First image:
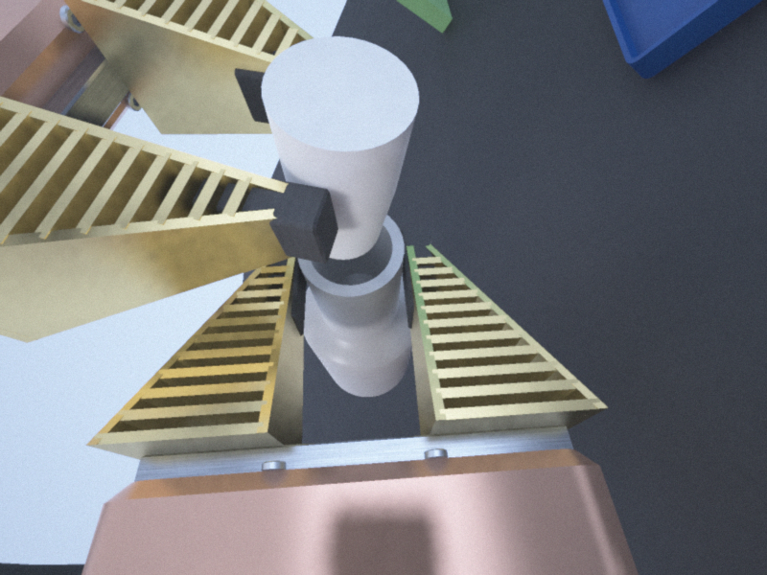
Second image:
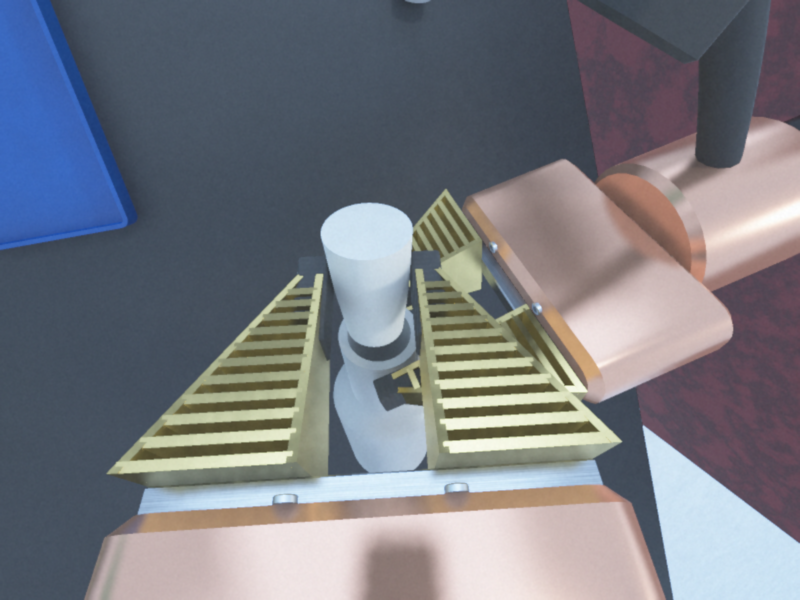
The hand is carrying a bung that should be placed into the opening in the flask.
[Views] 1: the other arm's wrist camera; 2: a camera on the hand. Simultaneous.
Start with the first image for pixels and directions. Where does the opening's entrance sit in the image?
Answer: (350, 247)
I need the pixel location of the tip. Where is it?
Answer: (342, 225)
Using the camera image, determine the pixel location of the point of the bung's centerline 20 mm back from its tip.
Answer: (342, 179)
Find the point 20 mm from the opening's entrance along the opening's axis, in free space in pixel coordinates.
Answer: (344, 206)
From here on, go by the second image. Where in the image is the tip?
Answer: (375, 323)
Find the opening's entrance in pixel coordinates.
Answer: (379, 332)
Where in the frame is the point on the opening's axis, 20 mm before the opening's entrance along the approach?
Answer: (375, 303)
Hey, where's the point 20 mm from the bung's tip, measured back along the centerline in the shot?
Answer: (372, 286)
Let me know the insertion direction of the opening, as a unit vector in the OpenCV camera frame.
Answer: [0.01, 0.59, 0.81]
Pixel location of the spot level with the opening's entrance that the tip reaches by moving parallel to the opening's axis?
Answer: (376, 336)
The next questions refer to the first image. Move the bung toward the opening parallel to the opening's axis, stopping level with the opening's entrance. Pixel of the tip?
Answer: (345, 243)
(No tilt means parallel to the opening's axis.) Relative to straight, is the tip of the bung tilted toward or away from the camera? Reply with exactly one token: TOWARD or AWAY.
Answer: AWAY
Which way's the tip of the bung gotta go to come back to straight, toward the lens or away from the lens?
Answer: Toward
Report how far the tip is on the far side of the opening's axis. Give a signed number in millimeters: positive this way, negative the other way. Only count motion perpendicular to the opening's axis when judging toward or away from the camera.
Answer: 1.5
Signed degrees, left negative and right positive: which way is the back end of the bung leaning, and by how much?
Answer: +5.2°
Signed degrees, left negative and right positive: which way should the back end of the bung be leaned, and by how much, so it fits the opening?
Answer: -5.2°
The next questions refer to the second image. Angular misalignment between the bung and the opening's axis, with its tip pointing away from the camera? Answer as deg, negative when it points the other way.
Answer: -5.9
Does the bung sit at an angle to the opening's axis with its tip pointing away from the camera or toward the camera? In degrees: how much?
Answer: 5.9° toward
